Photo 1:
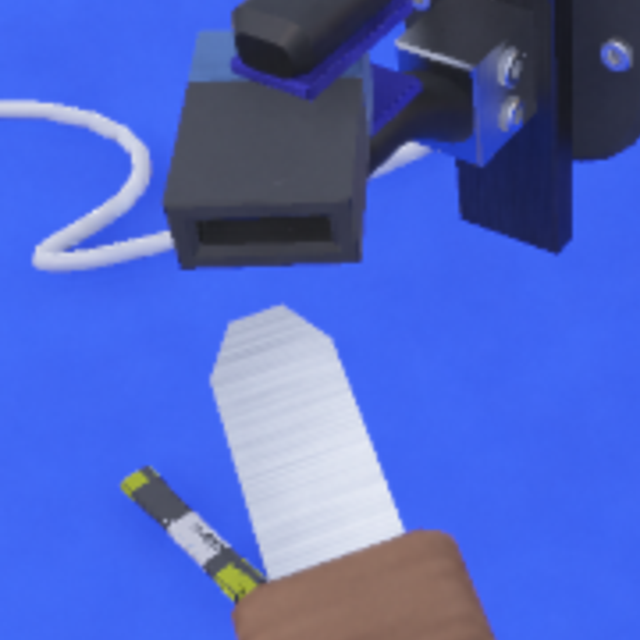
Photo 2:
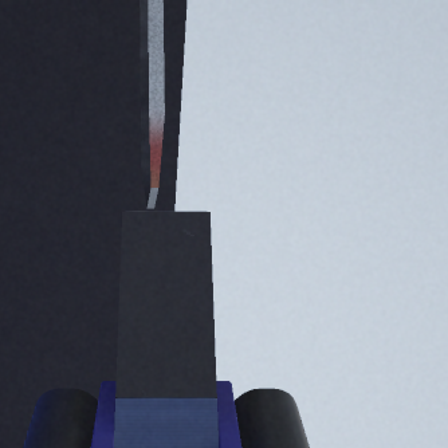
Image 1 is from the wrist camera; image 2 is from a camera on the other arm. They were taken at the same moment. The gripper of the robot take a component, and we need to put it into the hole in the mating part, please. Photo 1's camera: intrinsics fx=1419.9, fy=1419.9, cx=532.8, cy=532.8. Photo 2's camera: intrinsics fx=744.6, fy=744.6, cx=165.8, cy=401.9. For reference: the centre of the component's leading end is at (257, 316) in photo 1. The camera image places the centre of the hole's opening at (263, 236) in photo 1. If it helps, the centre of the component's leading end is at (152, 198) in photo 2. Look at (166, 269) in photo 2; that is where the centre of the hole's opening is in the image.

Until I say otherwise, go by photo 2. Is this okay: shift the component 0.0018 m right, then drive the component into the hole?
Not yet. Tilt the component's tail end 18° to the far side, pivoting on its leading end. Twist it 6° clockwise, as seen from its tail end. Then make that move, and slide it straight in.

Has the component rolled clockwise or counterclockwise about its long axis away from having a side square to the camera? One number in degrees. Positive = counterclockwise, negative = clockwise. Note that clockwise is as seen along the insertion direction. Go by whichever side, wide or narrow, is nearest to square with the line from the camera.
5
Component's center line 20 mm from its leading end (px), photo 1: (299, 444)
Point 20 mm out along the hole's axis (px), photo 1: (246, 359)
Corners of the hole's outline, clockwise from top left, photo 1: (193, 225), (328, 220), (332, 246), (200, 251)
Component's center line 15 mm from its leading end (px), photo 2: (151, 93)
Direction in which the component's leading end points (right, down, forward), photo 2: [0.01, 0.98, -0.18]
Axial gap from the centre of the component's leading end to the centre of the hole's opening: 0.0115 m
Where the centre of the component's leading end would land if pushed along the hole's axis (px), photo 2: (151, 269)
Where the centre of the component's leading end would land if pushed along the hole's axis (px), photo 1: (266, 248)

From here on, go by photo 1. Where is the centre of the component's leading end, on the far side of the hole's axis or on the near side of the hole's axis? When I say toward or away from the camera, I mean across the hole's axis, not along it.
Far side

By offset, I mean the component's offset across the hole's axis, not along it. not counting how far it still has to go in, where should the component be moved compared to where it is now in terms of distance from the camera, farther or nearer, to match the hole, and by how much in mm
nearer, 1.7 mm
